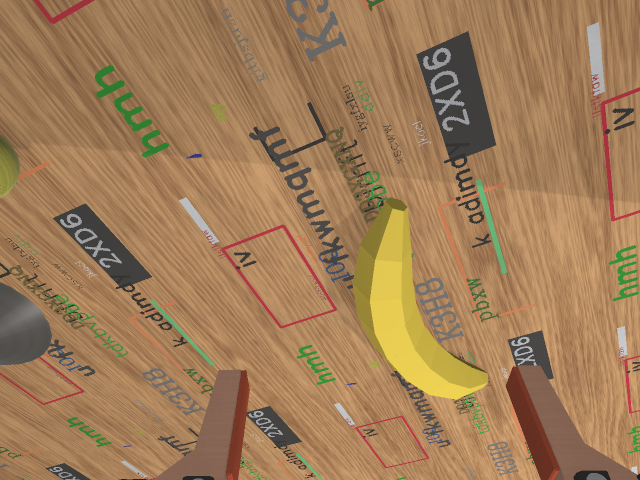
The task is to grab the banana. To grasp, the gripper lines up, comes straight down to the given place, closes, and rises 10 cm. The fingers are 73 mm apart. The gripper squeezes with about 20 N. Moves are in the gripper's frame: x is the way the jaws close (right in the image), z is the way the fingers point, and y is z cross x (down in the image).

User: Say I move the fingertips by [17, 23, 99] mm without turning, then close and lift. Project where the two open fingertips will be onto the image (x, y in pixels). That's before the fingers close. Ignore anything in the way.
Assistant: [312, 233] and [465, 231]

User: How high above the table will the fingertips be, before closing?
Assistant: 16 mm

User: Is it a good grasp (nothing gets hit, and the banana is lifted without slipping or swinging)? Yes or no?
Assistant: No
